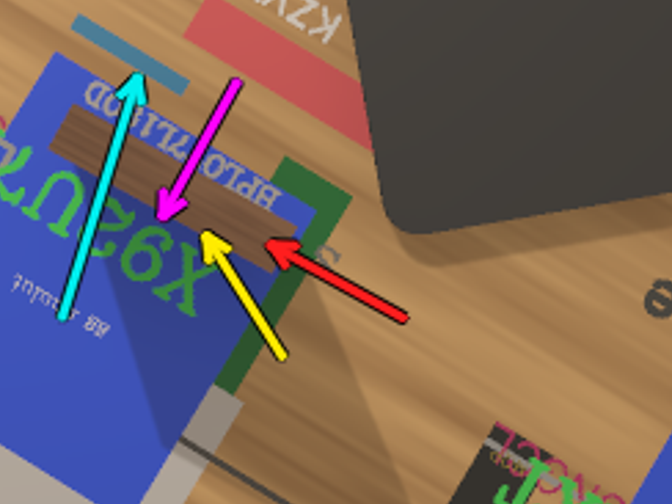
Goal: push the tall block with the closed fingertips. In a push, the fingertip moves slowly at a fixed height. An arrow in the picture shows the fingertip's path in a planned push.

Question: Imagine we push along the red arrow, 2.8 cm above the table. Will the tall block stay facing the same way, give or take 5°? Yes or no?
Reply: Yes
